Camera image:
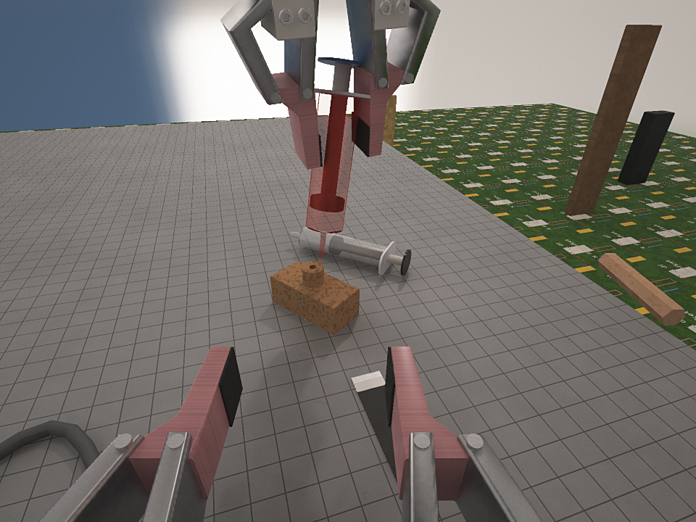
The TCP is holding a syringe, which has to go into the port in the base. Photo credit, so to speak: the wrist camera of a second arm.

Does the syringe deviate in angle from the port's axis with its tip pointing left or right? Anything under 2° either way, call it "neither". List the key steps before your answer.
Tip at (320, 257)
50 mm back along its center line: (330, 178)
If it were straight, that would be at (318, 182)
The difference has a component of 11.7 px right
At about 1.73 px/mm, that's 11.7 / 1.73 = 6.8 mm
Its upper end leans asin(6.8 / 50) = 8° that way, so its tip points left
Final answer: left

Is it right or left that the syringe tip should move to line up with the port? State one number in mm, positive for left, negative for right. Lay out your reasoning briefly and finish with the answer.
Tip at (320, 257), port at (312, 267)
Gap along the axis ≈ 5.5 mm
Pushed straight in, it lands at (321, 264)
Its miss has a component of 8.3 px right
Scale that way ≈ 1.57 px/mm
Offset = 8.3 / 1.57 = 5.3 mm
Final answer: +5.3

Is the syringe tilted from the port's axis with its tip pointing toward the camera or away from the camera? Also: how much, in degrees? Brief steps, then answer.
Tip at (320, 257)
50 mm back along its center line: (330, 178)
If it were straight, that would be at (318, 182)
The difference has a component of 5.1 px away from the camera
At about 0.6 px/mm, that's 5.1 / 0.6 = 8.5 mm
Its upper end leans asin(8.5 / 50) = 10° that way, so its tip points toward the camera
Final answer: toward, 10°

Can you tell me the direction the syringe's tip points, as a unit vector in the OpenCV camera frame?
[-0.13, 0.92, 0.36]
